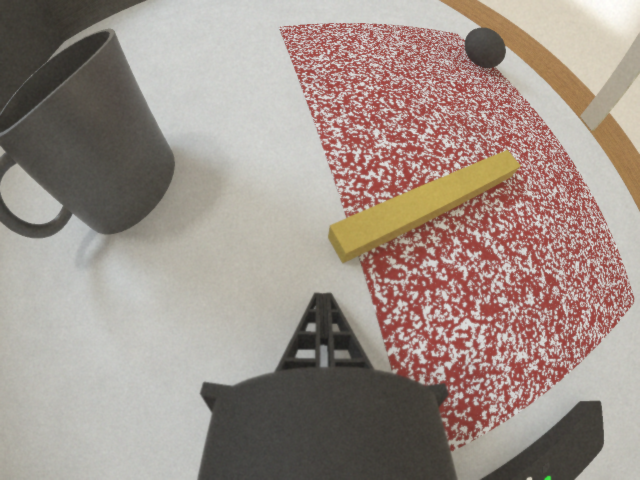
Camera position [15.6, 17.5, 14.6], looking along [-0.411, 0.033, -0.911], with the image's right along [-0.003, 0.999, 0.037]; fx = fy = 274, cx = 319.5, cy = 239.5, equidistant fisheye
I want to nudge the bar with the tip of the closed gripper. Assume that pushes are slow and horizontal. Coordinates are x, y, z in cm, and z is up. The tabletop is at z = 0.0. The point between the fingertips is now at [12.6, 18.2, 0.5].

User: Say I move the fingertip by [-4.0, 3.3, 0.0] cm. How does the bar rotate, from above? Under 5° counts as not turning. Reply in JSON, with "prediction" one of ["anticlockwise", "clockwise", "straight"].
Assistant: {"prediction": "clockwise"}
